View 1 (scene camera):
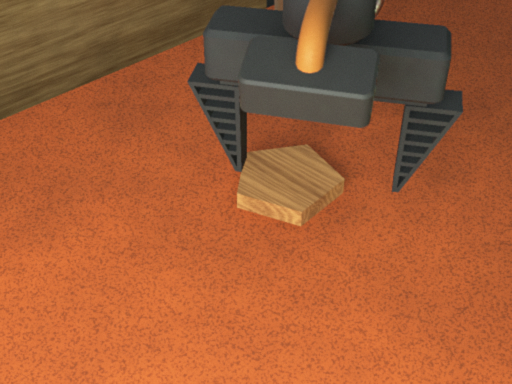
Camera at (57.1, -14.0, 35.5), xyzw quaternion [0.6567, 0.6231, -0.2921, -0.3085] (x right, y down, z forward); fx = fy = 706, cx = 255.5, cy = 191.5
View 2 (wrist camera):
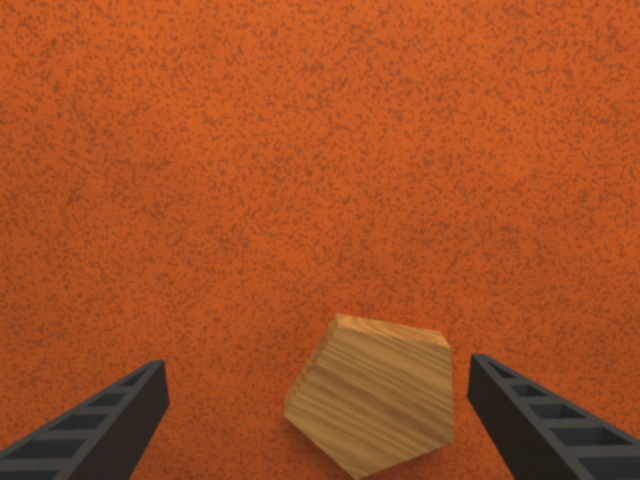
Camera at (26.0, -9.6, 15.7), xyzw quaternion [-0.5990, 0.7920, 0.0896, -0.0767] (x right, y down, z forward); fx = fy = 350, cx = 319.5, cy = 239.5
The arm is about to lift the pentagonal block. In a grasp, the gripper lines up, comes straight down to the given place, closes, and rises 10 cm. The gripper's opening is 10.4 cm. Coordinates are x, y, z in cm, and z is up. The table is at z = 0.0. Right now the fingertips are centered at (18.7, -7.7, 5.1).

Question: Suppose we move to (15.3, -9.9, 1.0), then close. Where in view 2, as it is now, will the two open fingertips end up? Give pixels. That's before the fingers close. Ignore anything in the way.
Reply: (272, 377) and (489, 372)

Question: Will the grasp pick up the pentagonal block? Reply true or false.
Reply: true

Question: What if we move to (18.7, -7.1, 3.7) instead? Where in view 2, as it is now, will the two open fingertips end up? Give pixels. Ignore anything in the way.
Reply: (168, 363) and (438, 358)

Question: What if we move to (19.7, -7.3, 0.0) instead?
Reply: (195, 300) and (412, 296)

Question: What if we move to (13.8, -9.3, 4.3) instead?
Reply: (259, 465) and (521, 459)

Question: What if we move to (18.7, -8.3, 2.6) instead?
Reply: (205, 340) and (457, 335)

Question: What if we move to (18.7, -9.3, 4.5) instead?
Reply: (216, 361) and (506, 355)
